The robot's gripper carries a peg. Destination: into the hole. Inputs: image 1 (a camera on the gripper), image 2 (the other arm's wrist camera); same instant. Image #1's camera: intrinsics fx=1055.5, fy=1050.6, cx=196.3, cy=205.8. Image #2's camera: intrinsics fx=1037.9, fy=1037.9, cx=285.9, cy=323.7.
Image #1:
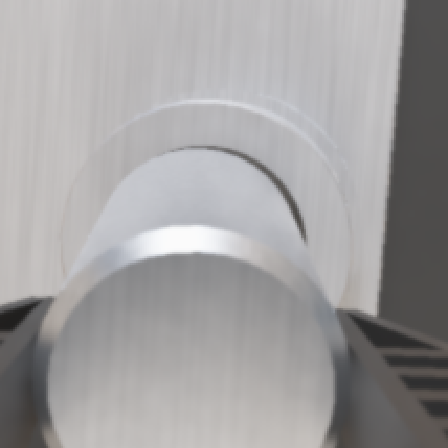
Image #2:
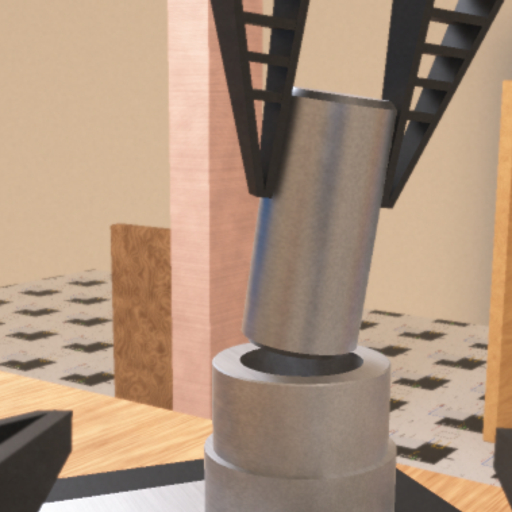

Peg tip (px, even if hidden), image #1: (196, 245)
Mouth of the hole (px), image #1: (203, 247)
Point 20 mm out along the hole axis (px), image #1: (186, 268)
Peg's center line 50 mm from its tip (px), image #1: (192, 357)
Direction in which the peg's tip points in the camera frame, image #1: [0.01, -0.17, 0.98]
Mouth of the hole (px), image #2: (301, 359)
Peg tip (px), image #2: (298, 343)
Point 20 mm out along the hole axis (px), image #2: (302, 277)
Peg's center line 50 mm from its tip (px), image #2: (330, 132)
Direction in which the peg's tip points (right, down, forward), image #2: [-0.15, 0.96, 0.24]
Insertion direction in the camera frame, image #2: [-0.01, 0.97, 0.22]
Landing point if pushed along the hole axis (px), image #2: (297, 359)
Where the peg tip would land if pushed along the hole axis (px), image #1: (200, 241)
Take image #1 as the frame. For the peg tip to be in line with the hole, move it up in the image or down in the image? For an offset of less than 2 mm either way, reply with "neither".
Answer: neither
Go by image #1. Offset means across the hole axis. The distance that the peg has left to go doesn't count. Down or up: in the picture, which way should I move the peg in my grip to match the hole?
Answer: down
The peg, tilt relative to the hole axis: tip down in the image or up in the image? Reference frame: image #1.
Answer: Up
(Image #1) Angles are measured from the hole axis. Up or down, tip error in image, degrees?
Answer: Up 5°
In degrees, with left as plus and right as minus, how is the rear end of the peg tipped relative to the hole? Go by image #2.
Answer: -8°
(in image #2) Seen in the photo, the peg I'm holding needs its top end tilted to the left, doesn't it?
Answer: Yes
